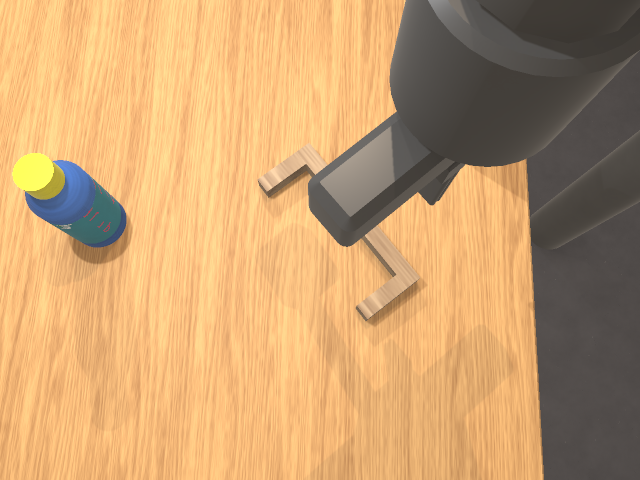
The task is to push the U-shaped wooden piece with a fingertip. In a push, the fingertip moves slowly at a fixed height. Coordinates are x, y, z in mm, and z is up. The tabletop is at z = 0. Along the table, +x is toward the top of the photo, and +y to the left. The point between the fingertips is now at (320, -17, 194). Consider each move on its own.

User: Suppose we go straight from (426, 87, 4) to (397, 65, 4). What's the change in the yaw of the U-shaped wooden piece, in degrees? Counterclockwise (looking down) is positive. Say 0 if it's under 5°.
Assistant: 0

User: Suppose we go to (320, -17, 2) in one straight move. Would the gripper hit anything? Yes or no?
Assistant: Yes
